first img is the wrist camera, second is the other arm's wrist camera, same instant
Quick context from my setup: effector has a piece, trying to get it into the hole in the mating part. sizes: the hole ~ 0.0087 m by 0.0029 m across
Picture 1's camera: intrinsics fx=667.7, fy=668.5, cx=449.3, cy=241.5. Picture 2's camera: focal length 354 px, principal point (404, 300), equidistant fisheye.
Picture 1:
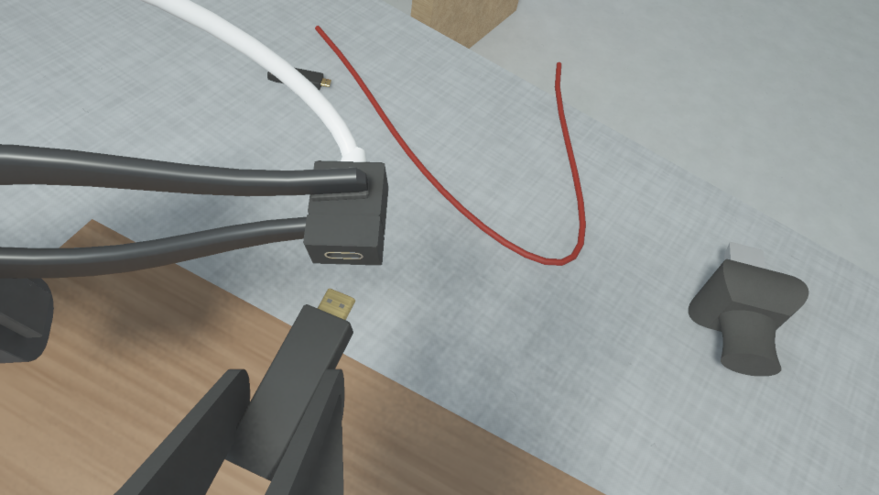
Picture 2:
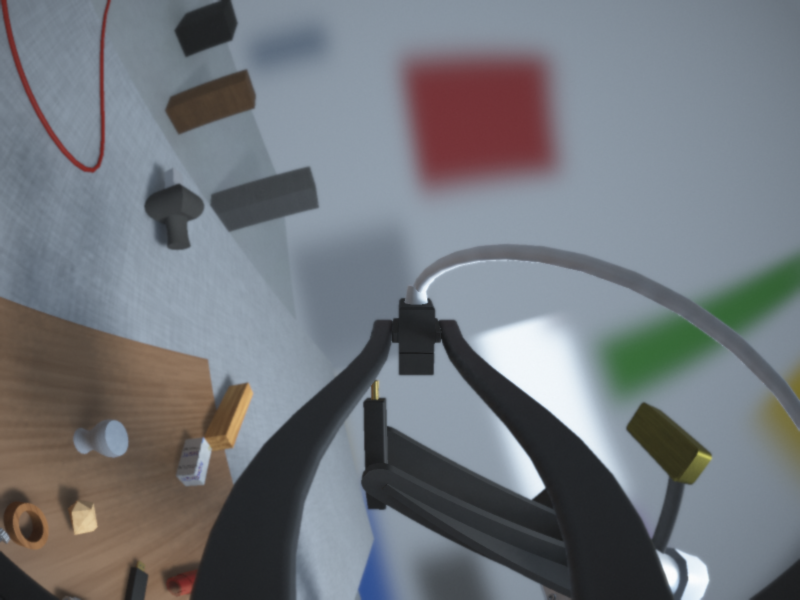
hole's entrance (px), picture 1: (343, 255)
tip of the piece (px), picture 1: (342, 294)
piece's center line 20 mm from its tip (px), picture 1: (305, 362)
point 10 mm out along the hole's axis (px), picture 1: (339, 293)
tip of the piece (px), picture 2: (375, 380)
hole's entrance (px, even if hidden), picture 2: (415, 366)
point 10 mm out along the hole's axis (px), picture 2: (415, 390)
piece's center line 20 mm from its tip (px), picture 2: (375, 433)
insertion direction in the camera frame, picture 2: [0.00, -0.98, -0.19]
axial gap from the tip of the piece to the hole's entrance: 5 mm
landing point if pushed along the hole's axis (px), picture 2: (374, 368)
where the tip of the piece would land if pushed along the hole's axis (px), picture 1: (343, 277)

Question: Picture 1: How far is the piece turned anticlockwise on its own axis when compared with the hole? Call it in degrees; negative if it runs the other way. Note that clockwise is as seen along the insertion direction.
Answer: 0

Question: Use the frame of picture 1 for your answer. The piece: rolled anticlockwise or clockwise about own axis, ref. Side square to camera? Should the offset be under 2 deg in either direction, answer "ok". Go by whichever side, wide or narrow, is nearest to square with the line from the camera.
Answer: anticlockwise

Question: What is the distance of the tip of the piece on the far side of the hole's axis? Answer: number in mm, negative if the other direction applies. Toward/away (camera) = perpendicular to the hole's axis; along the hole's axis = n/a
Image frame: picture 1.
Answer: +15

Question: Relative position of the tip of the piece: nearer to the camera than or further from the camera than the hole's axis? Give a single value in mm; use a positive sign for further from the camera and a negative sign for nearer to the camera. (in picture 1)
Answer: +15

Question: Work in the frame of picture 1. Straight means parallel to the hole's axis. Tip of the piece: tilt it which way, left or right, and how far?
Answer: 21° to the left

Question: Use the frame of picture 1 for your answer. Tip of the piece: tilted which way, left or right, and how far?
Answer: 21° to the right

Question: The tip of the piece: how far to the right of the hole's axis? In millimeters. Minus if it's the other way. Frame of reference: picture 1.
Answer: +1

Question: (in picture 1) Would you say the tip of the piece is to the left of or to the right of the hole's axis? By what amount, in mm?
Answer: 1 mm right

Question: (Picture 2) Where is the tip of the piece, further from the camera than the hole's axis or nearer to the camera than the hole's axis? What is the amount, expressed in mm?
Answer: 2 mm nearer

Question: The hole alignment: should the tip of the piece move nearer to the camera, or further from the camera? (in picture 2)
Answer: further

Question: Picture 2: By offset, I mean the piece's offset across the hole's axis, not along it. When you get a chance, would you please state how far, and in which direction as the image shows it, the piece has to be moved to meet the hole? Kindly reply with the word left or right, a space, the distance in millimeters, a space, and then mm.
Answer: right 15 mm

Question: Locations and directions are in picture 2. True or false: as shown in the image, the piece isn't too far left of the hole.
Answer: False
